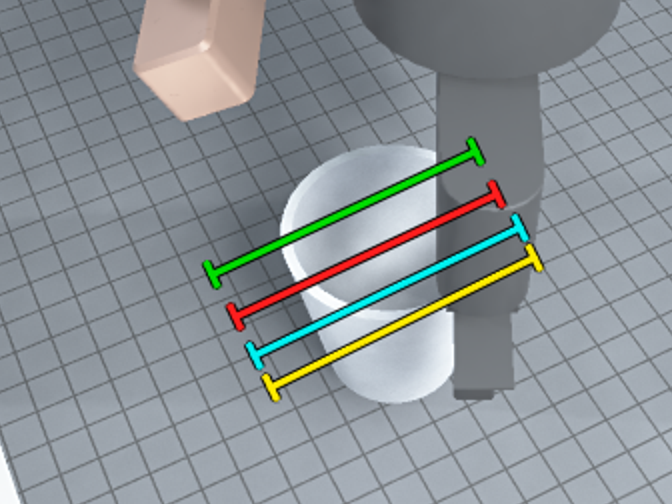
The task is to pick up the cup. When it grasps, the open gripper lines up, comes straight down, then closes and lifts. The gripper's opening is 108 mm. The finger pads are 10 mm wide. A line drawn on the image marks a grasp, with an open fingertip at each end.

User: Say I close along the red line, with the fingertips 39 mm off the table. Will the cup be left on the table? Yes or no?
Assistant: No
